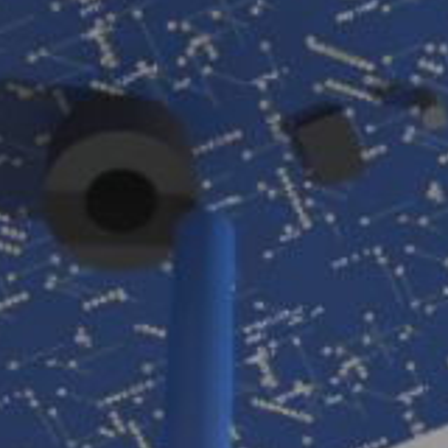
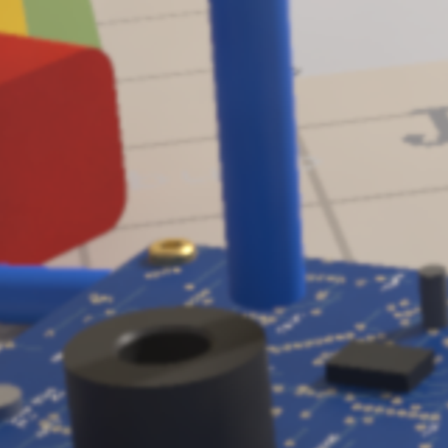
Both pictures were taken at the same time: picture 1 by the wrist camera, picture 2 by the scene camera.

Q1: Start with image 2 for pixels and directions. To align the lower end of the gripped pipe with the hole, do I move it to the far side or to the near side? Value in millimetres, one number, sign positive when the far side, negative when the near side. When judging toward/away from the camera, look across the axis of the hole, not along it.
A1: -3.5
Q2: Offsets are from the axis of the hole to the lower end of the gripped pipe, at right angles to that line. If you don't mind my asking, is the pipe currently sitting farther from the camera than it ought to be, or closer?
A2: farther
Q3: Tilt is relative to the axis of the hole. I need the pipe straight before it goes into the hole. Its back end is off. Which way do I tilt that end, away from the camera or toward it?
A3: Away from the camera.
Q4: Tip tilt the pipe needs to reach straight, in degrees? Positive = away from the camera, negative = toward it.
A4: -6°
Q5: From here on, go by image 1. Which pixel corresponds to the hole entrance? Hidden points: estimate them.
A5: [120, 203]
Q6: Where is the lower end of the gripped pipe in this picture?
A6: [204, 233]
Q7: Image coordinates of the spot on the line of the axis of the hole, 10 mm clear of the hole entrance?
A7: [119, 237]
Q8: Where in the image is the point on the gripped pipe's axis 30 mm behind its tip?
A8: [199, 371]
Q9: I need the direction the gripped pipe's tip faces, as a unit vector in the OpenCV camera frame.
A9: [-0.07, -0.52, 0.85]
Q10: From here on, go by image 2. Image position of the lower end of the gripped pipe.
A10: [267, 292]
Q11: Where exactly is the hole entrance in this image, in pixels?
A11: [163, 344]
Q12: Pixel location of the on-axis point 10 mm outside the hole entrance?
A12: [153, 246]
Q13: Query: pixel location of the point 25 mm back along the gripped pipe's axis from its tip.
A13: [251, 51]
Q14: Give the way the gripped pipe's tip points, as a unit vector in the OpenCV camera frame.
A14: [0.06, 0.89, 0.46]
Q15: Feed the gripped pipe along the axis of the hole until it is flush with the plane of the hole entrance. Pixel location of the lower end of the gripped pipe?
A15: [269, 320]
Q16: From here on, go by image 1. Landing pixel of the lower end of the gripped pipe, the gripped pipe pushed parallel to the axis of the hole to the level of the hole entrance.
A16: [203, 223]
